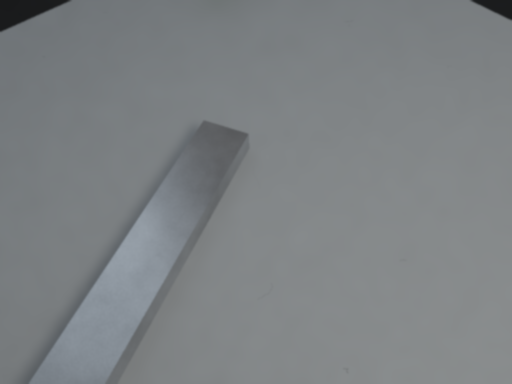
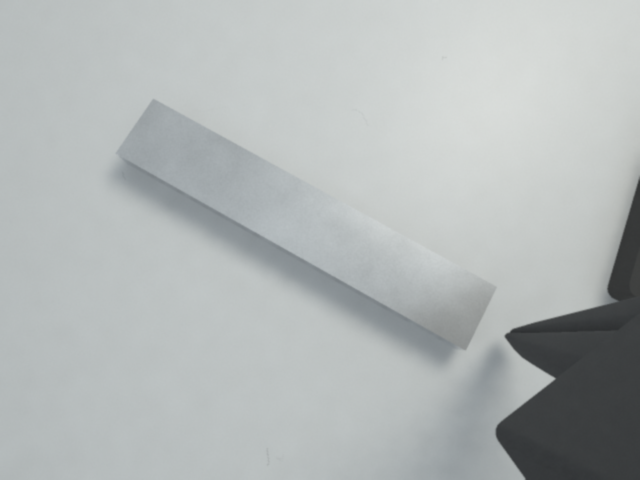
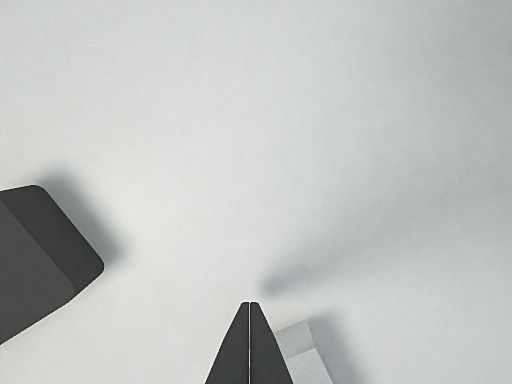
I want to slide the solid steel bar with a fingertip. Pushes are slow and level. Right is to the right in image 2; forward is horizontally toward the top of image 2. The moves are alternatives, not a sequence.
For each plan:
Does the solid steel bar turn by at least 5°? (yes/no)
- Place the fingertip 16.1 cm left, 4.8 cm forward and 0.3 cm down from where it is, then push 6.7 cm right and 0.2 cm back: no
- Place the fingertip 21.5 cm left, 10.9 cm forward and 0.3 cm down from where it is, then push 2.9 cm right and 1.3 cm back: no
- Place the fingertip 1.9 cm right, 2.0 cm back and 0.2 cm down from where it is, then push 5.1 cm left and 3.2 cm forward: no
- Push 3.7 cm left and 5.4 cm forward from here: yes
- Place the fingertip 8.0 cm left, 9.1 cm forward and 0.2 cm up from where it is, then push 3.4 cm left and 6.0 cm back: yes
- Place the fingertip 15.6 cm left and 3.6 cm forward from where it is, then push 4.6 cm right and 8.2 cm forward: yes
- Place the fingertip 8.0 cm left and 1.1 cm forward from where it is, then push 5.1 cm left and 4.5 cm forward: no
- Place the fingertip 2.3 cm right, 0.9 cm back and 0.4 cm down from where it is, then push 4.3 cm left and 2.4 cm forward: no
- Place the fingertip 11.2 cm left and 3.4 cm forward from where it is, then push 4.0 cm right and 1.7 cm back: no
